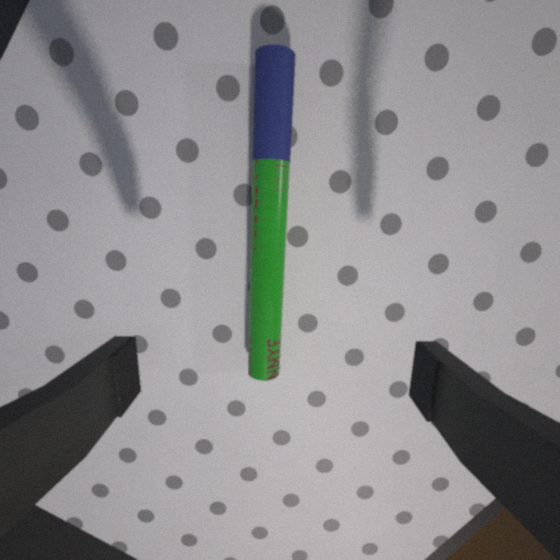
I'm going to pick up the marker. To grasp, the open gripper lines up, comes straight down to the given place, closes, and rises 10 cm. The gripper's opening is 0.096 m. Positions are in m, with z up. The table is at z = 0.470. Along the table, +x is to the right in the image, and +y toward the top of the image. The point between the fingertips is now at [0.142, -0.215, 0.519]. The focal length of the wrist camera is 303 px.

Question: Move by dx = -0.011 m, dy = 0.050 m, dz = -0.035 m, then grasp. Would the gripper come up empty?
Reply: Yes

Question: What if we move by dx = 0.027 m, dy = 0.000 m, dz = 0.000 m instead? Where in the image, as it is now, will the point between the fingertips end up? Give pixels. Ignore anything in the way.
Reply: [350, 366]

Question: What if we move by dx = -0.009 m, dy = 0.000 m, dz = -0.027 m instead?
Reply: [255, 334]

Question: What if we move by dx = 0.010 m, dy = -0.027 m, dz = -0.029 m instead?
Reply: [297, 386]

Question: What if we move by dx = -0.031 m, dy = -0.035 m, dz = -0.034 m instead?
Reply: [213, 395]

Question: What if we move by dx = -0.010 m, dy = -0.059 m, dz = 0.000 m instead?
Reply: [251, 501]

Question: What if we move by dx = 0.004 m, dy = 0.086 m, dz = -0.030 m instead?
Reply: [285, 123]

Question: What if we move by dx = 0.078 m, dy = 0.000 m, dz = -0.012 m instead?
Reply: [474, 350]
